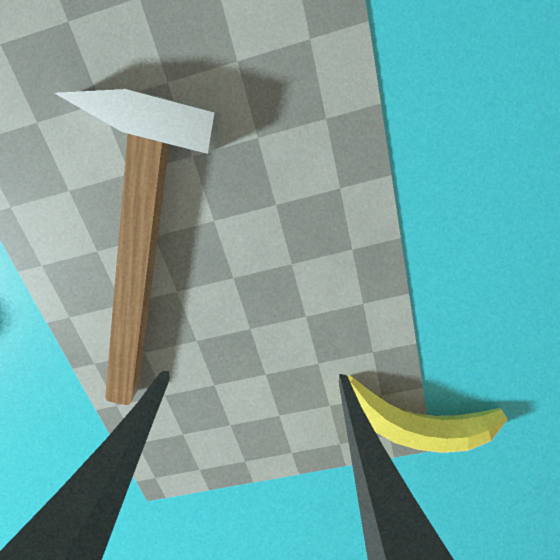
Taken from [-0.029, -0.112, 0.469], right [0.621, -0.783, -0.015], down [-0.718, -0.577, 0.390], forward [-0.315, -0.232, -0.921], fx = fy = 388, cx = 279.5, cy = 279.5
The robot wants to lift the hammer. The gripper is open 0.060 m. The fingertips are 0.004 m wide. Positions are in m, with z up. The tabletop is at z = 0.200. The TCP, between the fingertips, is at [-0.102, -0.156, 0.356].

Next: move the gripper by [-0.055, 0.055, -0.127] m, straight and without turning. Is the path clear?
Yes

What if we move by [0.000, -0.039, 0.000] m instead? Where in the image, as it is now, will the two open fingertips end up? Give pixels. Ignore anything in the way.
[257, 429] and [417, 432]

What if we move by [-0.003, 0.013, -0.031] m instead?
[158, 318] and [300, 321]

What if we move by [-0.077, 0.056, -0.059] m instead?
[31, 344] and [145, 346]

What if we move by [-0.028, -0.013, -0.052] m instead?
[190, 360] and [309, 362]

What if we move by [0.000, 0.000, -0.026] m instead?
[186, 336] and [331, 339]

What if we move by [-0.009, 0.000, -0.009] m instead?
[162, 376] and [319, 379]

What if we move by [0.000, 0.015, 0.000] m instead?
[131, 351] and [305, 354]
